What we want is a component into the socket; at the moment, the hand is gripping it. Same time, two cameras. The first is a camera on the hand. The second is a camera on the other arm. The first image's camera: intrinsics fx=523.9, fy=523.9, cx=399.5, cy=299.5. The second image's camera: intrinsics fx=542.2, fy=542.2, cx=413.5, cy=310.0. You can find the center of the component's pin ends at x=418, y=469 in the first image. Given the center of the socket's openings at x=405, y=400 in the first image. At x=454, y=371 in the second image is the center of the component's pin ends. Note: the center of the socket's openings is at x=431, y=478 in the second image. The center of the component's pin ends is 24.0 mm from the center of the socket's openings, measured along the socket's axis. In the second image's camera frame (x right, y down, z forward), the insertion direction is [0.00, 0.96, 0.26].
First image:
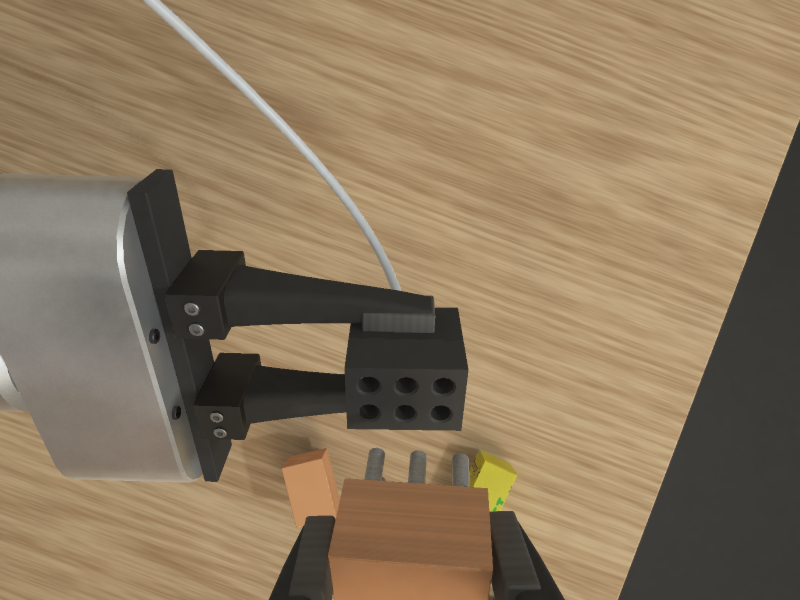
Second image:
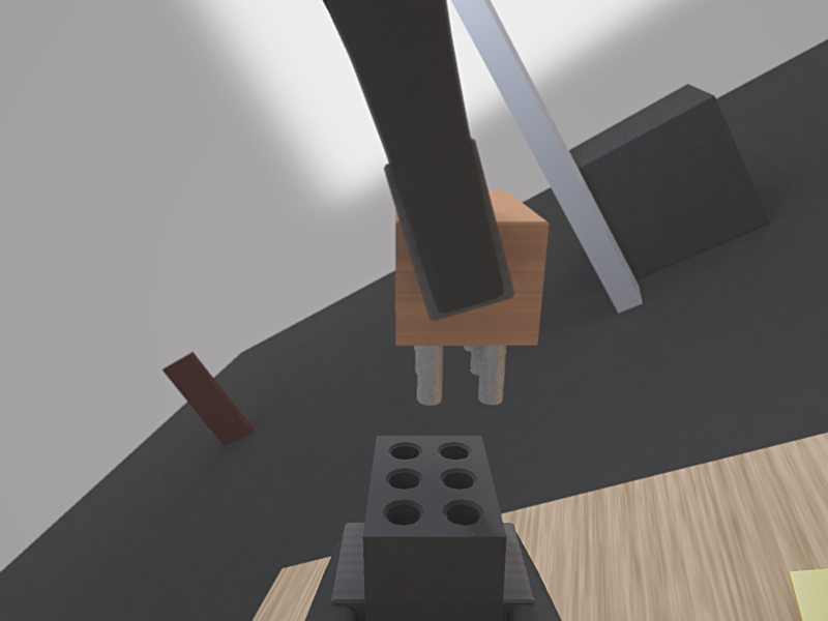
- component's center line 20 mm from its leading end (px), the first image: x=413, y=531
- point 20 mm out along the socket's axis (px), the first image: x=406, y=447
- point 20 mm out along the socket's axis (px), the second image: x=432, y=395
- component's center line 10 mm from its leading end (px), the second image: x=455, y=328
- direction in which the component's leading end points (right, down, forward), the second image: [-0.01, 0.94, 0.35]
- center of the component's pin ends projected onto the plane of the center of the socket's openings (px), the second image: x=452, y=469
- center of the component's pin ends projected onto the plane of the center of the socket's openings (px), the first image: x=416, y=411
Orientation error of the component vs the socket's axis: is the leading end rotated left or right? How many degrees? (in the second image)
0.7° left
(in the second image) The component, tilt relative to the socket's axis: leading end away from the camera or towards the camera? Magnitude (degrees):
5.1° away
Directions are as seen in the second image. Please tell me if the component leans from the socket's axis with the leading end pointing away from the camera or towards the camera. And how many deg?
5.1° away
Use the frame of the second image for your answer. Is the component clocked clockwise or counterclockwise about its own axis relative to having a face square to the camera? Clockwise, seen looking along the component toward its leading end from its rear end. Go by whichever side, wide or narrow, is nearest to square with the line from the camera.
counterclockwise
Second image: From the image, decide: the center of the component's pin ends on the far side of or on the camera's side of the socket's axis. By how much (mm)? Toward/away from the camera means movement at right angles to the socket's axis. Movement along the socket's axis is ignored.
4.0 mm to the far side
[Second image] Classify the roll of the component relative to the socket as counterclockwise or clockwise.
counterclockwise
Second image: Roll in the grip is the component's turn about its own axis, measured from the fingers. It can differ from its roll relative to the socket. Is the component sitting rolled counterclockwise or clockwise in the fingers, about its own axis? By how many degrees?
0.0°
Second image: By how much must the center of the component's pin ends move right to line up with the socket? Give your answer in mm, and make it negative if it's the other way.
-4.6
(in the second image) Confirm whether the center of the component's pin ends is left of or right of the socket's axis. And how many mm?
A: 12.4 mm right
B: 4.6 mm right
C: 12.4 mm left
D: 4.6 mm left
B
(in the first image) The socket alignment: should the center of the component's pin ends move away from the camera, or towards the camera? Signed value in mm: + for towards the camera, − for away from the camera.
+5.0
